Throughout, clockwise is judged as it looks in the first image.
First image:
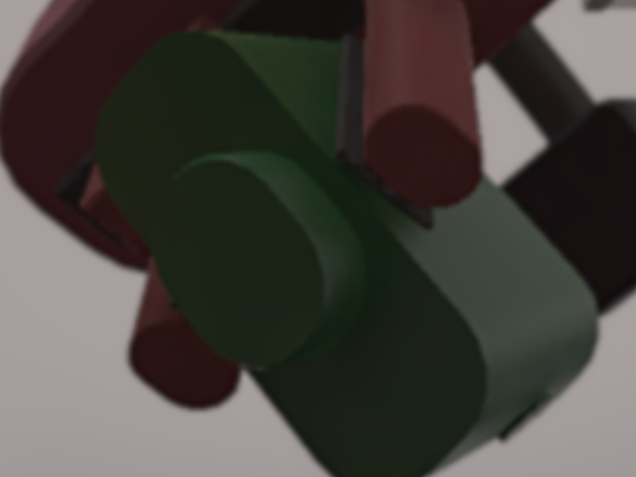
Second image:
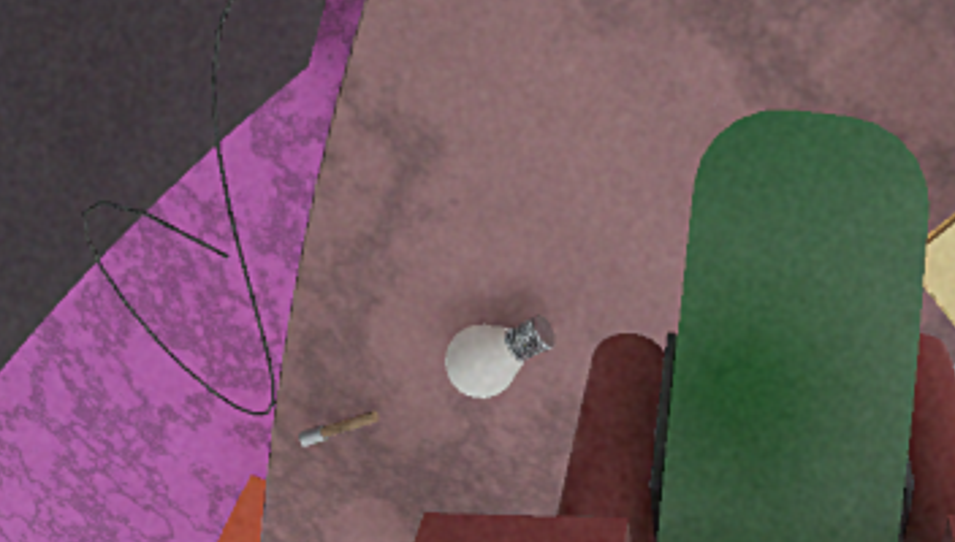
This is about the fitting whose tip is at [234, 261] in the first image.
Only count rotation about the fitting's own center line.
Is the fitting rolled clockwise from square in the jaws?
No
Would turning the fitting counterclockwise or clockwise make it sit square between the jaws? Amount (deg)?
Clockwise, 6°
